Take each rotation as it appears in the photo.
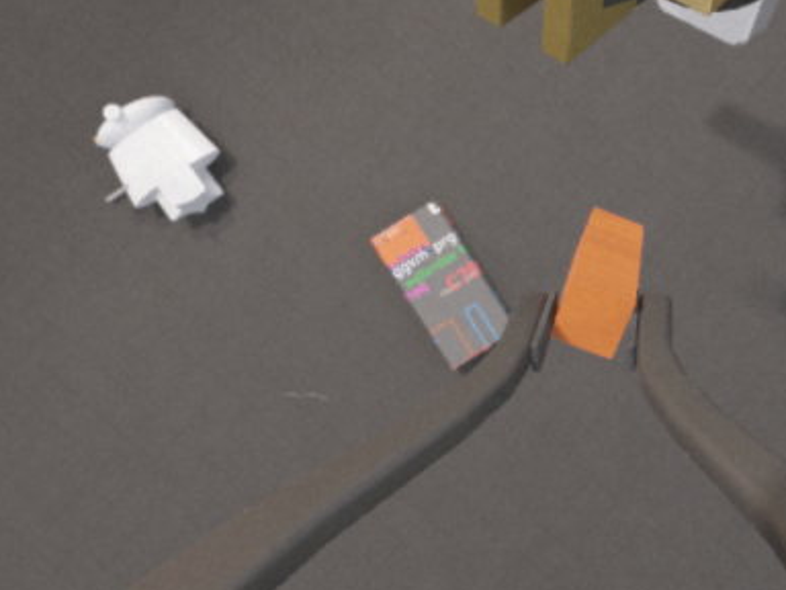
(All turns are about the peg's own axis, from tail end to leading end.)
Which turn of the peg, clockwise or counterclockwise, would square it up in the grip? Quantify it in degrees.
counterclockwise, 22.8°
